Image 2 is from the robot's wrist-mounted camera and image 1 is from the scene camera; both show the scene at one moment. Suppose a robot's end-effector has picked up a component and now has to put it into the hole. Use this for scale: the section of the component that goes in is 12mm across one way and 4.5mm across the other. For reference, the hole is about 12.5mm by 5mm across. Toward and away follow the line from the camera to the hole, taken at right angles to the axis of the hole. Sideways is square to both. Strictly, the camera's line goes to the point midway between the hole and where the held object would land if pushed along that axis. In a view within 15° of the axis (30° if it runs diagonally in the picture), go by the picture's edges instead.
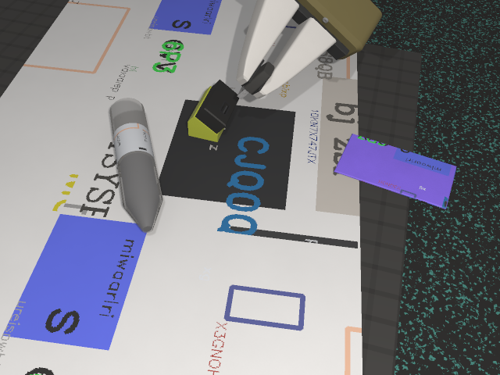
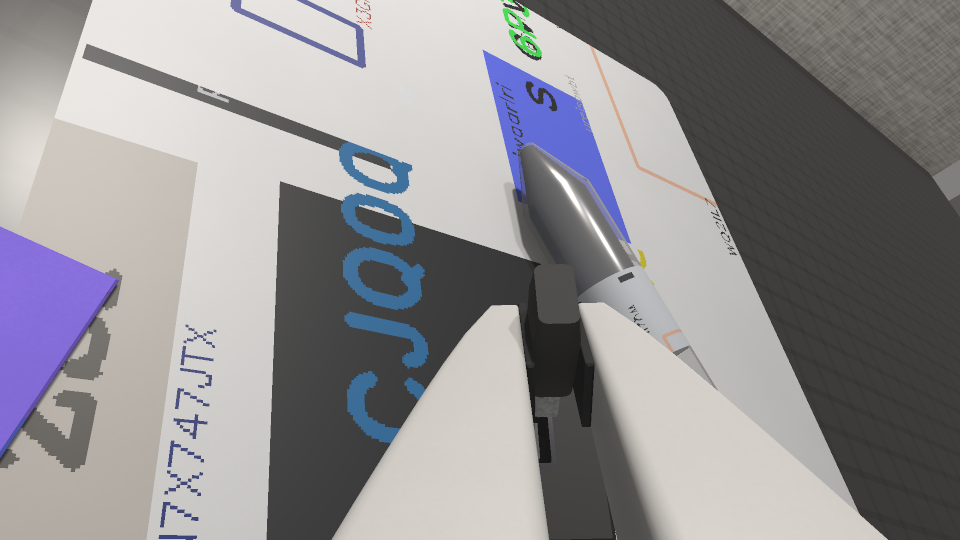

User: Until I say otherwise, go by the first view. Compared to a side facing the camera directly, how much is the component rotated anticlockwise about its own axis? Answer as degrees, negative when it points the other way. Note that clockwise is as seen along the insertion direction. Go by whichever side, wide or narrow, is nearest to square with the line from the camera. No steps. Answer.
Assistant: 14
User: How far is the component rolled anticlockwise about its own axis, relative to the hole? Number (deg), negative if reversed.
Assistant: 0
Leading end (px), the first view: (241, 93)
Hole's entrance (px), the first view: (225, 108)
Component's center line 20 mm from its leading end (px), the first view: (256, 80)
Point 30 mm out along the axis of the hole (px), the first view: (246, 89)
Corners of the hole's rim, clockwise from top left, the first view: (225, 101), (229, 105), (224, 114), (220, 110)
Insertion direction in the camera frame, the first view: [-0.60, 0.41, 0.69]
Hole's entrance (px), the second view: (539, 439)
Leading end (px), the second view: (544, 392)
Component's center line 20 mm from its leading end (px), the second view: (550, 343)
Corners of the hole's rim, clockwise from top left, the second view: (528, 416), (547, 416), (551, 462), (531, 463)
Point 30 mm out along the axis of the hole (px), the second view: (546, 377)
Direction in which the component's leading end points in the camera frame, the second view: [0.02, 0.64, 0.77]
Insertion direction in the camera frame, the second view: [0.02, 0.64, 0.77]
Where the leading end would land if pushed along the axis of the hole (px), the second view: (539, 438)
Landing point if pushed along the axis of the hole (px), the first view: (224, 108)
